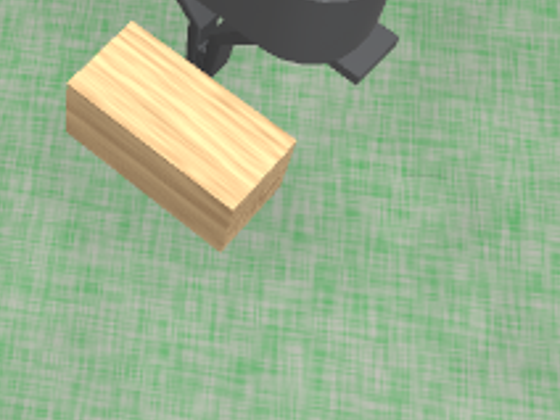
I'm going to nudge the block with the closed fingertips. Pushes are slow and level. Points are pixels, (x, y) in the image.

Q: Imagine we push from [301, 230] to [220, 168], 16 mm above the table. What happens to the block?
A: It slides along with almost no turn.
